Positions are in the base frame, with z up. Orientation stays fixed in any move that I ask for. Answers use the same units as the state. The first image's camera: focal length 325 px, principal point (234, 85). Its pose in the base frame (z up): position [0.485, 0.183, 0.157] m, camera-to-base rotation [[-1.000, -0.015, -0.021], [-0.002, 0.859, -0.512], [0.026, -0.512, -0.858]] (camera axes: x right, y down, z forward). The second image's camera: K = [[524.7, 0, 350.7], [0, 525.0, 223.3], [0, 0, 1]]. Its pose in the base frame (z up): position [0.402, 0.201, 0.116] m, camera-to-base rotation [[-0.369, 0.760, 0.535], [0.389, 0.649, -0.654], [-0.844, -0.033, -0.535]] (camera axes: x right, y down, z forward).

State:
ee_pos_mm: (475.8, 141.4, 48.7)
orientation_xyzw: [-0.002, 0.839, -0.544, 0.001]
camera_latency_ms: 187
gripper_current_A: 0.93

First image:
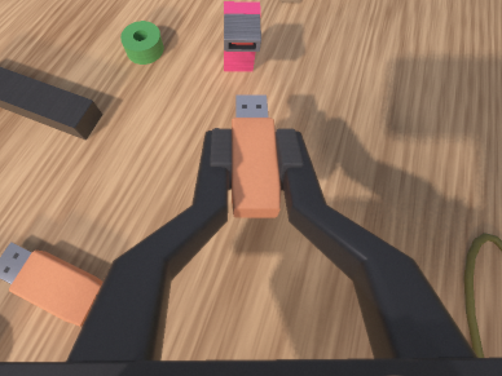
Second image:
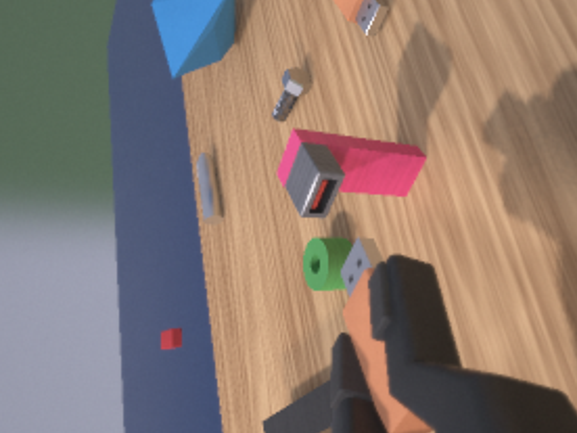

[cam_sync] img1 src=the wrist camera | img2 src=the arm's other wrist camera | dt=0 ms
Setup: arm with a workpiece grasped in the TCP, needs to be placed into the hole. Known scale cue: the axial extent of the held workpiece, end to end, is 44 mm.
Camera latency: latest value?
187 ms

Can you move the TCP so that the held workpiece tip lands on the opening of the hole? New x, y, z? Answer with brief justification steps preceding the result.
Now at (475.8, 141.4, 48.7)
Move by (3.0, -27.5, -2.9)
x: 475.8 + 3.0 = 478.8
y: 141.4 - 27.5 = 113.9
z: 48.7 - 2.9 = 45.8
=> (478.8, 113.9, 45.8)
